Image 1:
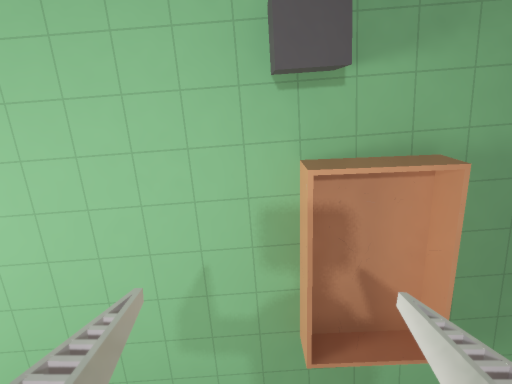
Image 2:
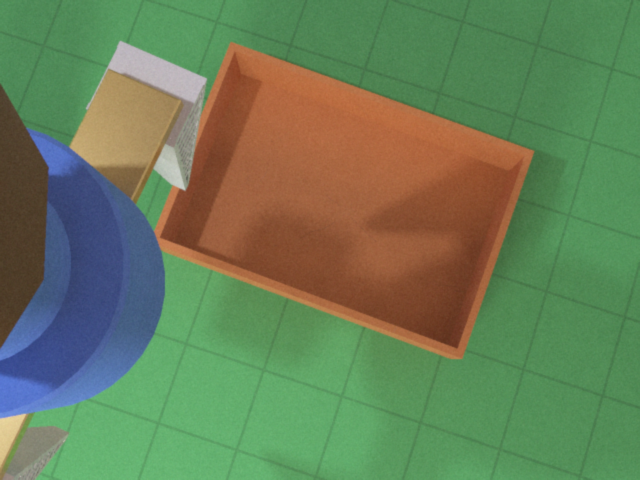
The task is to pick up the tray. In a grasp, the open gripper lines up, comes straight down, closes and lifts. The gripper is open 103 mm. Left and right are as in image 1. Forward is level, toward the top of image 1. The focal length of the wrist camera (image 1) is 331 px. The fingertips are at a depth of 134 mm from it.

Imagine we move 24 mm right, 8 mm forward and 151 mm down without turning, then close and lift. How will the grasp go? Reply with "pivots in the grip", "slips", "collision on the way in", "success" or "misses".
success
